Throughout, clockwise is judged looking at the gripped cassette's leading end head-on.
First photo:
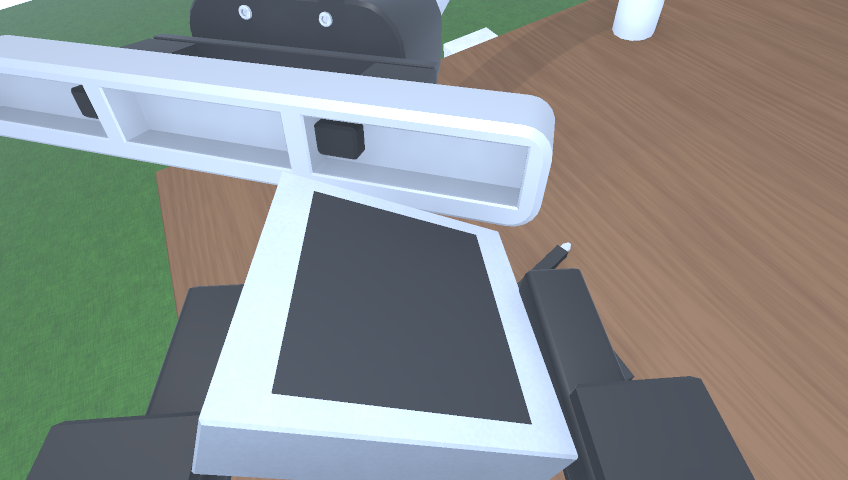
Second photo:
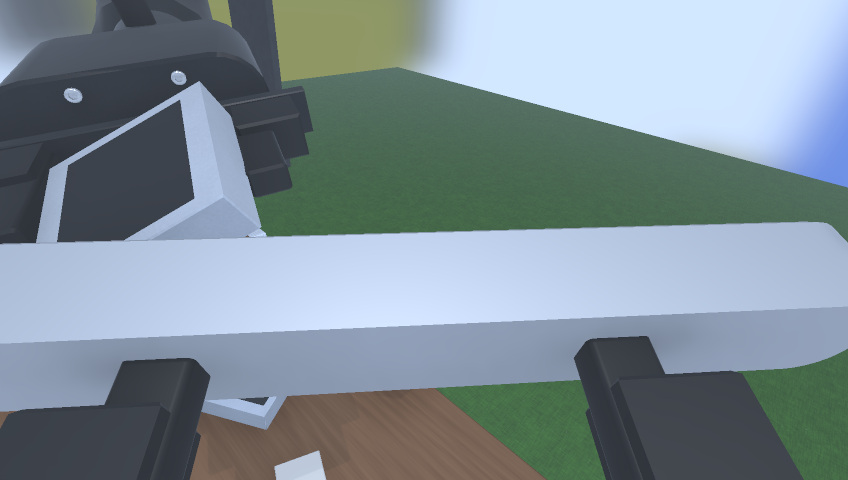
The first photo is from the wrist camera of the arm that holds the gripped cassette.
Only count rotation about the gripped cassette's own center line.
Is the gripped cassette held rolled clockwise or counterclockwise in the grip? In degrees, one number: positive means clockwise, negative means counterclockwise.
-21

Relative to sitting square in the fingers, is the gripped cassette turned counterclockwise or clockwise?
Counterclockwise
